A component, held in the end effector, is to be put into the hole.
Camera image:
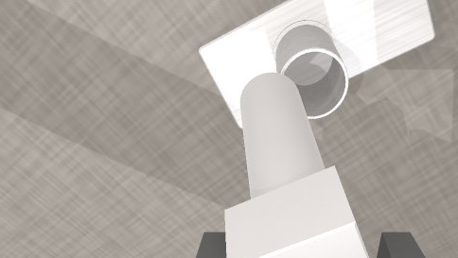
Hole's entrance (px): (313, 85)
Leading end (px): (270, 102)
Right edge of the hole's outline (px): (345, 78)
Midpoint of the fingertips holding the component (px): (305, 257)
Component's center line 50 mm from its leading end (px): (284, 165)
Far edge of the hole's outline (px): (317, 116)
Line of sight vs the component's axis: 26°
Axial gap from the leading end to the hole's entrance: 19.1 mm
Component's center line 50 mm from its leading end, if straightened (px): (272, 153)
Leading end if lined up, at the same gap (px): (317, 99)
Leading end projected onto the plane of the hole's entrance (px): (269, 88)
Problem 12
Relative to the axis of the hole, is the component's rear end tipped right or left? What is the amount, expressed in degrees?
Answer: Right, 4°
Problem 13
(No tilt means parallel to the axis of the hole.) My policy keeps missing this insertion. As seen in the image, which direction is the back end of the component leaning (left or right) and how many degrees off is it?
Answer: Right, 4 degrees
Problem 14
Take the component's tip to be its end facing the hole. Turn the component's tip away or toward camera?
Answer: away
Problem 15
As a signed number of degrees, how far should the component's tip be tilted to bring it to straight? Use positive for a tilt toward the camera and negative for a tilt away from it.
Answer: -7°
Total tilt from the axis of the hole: 8°
